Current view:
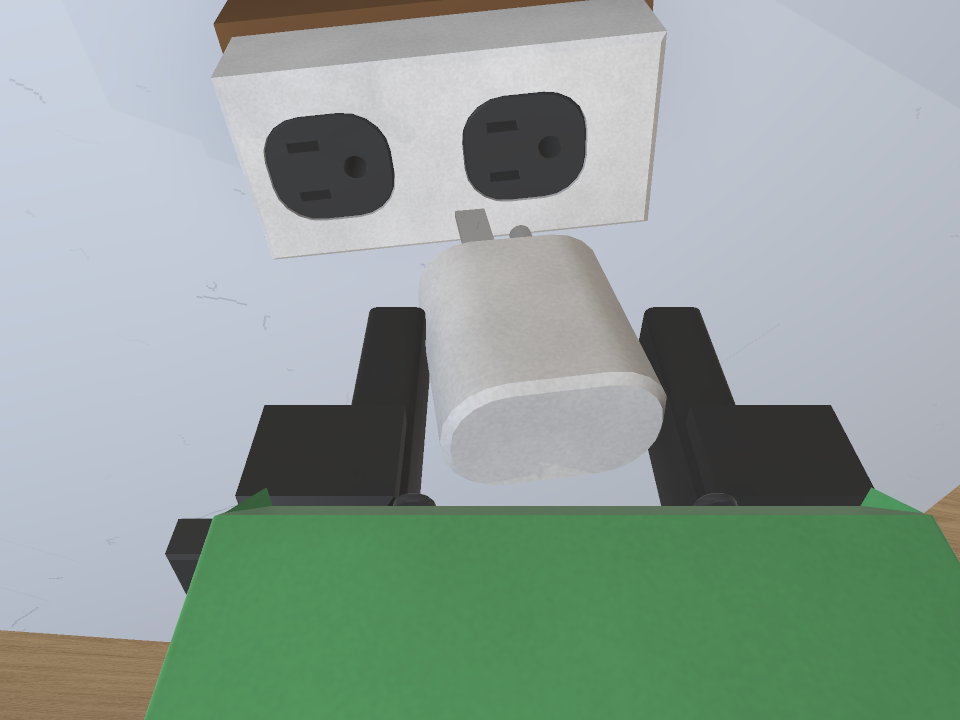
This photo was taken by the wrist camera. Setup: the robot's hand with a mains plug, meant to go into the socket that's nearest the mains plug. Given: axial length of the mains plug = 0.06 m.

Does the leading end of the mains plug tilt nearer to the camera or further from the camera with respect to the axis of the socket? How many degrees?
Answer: Further, 1.3 deg
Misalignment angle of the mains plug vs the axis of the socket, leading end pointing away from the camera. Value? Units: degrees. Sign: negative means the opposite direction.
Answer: 1.3
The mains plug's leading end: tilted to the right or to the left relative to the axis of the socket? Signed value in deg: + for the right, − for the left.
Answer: -5.2
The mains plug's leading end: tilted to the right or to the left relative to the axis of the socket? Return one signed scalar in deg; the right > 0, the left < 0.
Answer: -5.2
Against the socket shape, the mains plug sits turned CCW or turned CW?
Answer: CW
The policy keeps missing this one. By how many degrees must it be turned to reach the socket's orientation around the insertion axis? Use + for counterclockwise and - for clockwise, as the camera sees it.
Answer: 4.2°
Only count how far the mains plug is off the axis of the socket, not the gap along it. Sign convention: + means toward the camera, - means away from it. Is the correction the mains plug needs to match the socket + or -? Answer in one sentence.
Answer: The correction is +.
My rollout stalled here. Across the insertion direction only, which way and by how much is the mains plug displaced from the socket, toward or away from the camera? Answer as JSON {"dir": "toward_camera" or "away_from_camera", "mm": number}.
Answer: {"dir": "away_from_camera", "mm": 6}
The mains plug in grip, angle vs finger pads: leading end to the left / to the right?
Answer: Left
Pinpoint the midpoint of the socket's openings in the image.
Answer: (525, 149)
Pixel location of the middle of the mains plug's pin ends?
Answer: (493, 235)
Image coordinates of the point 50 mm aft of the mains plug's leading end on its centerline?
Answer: (543, 392)
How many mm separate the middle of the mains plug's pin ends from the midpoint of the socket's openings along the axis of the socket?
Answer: 24 mm
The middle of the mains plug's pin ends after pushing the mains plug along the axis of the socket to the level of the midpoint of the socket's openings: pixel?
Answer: (484, 179)
